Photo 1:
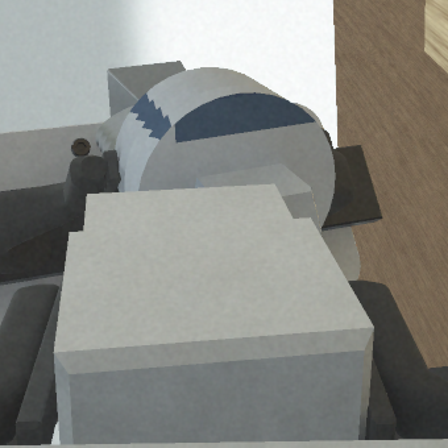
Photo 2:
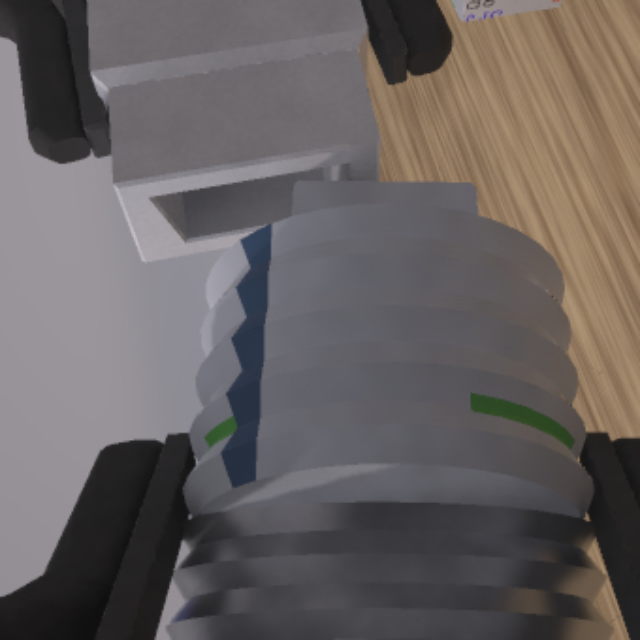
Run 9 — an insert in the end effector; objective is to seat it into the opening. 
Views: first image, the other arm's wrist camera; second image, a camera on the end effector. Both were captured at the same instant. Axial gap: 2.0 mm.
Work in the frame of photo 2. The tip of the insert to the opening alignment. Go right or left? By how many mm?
13.3 mm left

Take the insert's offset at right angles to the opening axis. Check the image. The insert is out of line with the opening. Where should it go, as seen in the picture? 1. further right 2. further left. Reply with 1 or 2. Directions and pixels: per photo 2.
2

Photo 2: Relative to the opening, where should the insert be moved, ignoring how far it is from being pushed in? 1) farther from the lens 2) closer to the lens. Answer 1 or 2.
2

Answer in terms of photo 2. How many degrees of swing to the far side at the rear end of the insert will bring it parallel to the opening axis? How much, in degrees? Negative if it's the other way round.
2.6

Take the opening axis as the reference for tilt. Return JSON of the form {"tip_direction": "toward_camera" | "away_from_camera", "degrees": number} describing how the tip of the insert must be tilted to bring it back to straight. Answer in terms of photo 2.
{"tip_direction": "toward_camera", "degrees": 2.6}
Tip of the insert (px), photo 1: [268, 222]
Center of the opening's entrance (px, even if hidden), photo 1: [182, 237]
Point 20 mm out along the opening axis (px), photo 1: [172, 181]
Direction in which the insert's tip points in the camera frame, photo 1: [0.31, 0.22, -0.93]
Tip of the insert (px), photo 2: [383, 202]
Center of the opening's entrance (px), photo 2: [256, 205]
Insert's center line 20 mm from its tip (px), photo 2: [386, 379]
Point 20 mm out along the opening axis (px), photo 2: [285, 383]
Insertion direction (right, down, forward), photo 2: [-0.20, -0.77, 0.61]
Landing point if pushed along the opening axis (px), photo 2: [379, 186]
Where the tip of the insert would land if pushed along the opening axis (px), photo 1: [271, 229]
